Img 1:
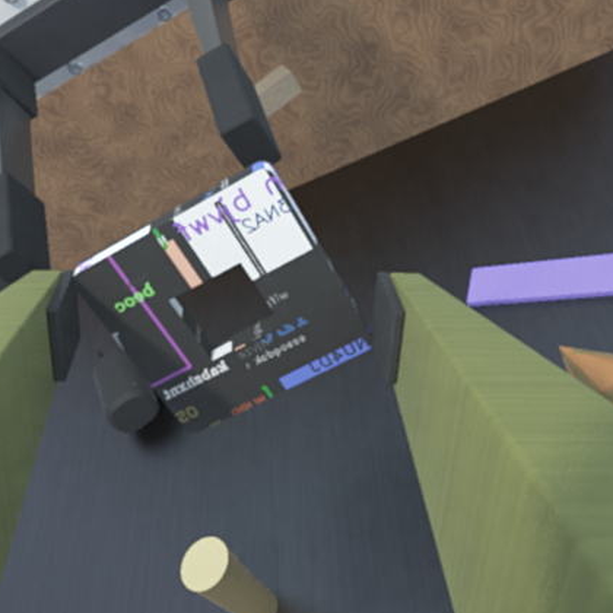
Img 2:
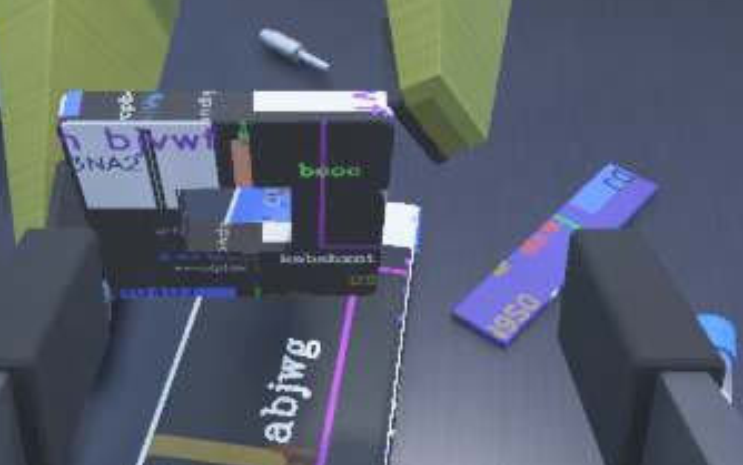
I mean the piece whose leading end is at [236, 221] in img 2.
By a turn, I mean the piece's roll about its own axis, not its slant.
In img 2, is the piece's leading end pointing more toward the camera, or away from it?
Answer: toward

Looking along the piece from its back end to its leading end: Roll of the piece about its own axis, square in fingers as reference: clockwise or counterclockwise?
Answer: counterclockwise

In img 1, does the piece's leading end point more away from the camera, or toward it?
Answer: away

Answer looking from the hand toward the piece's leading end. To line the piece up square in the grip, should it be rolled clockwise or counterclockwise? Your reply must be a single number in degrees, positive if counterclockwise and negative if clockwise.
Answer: -31.3
